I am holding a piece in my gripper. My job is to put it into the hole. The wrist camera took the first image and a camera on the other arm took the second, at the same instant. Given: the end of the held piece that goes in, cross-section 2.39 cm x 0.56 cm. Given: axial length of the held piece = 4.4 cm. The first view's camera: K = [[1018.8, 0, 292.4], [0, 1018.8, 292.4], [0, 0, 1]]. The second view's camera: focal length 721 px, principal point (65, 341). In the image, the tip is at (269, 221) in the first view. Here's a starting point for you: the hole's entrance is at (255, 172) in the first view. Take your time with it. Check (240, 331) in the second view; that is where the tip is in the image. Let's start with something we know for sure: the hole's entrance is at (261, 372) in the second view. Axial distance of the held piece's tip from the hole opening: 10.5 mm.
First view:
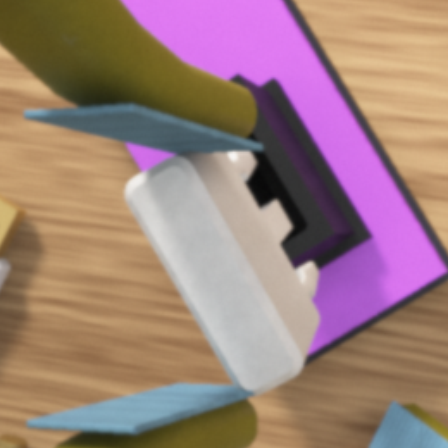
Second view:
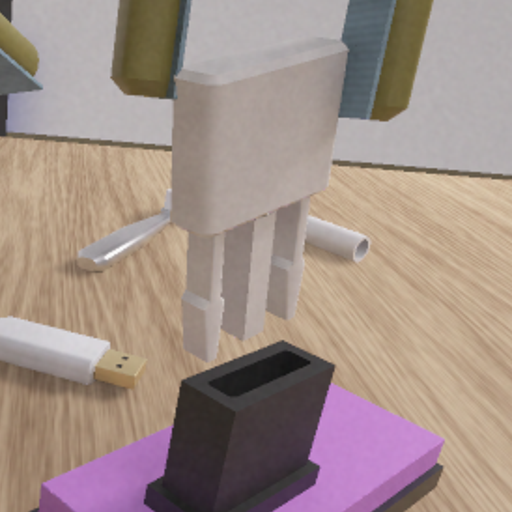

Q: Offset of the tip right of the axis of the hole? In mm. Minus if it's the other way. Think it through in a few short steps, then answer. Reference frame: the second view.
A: Tip at (240, 331), hole at (261, 372)
Gap along the axis ≈ 10.5 mm
Pushed straight in, it lands at (228, 385)
Its miss has a component of 29.0 px left
Scale that way ≈ 5.78 px/mm
Offset = 29.0 / 5.78 = 5.0 mm
Answer: -5.0
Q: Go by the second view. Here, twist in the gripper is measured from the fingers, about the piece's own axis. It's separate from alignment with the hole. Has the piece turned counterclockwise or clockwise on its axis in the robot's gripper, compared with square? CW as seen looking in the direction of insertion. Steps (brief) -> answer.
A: Across its tip, its midline runs from (228, 325) to (253, 338)
Square in the fingers, that would run from (234, 323) to (246, 340)
So it's rolled about 28° counterclockwise
Answer: counterclockwise
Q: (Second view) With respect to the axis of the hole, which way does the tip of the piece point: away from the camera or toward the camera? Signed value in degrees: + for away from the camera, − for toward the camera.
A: 8
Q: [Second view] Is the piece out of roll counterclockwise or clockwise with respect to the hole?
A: clockwise
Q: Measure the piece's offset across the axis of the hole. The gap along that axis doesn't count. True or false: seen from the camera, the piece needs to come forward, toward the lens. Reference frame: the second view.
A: False
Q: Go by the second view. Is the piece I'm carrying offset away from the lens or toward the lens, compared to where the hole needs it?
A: It's offset toward the lens.
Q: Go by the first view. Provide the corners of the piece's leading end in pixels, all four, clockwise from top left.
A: (218, 168), (249, 150), (320, 274), (288, 291)
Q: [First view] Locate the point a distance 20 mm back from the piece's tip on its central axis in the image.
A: (248, 243)
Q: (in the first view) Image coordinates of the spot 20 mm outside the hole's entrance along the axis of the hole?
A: (222, 164)
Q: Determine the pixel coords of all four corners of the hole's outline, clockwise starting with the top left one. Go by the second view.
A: (205, 383), (286, 349), (313, 362), (232, 398)
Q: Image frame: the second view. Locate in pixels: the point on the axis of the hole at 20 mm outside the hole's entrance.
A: (286, 270)
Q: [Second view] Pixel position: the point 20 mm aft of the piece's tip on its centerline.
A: (250, 221)
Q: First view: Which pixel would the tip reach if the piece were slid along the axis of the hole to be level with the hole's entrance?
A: (283, 222)
